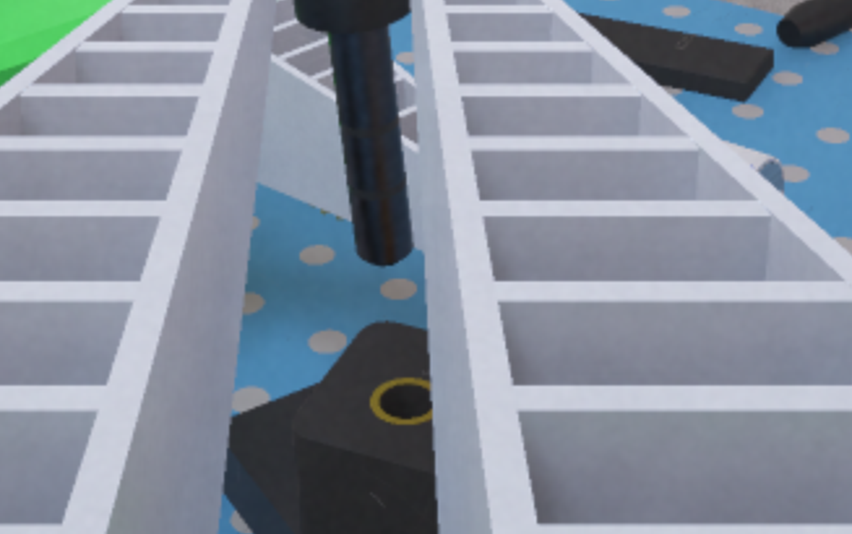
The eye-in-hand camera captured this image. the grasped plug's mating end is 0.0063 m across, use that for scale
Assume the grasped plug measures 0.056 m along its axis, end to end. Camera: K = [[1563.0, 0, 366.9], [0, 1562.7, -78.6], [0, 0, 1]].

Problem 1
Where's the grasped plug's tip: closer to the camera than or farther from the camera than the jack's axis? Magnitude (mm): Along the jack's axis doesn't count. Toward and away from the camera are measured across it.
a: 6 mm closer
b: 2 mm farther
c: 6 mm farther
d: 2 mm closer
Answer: a
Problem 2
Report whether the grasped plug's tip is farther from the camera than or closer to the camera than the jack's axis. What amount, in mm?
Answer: 6 mm closer
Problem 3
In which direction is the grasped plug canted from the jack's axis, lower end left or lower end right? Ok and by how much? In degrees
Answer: 4 deg right
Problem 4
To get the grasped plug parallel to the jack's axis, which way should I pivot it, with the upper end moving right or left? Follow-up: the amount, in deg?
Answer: 4 deg right
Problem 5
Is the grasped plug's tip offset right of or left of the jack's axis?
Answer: left
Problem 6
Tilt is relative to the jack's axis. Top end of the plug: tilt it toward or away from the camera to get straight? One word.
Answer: away
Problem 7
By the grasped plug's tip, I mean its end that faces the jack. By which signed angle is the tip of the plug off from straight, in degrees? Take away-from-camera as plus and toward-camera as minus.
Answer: +2°
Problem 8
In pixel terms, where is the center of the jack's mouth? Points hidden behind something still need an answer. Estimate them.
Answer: (407, 401)
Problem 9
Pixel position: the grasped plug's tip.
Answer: (385, 254)
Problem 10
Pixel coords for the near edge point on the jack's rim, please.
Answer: (408, 419)
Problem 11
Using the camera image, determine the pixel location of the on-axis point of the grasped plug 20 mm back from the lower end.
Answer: (365, 92)
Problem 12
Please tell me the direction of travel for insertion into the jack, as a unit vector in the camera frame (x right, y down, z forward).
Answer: [0.05, 0.94, 0.35]
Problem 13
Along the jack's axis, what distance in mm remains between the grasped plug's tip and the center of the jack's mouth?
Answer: 24 mm
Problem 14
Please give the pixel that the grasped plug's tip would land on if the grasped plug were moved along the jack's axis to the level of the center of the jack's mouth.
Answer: (394, 432)
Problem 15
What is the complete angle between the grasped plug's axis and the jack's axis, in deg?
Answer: 4
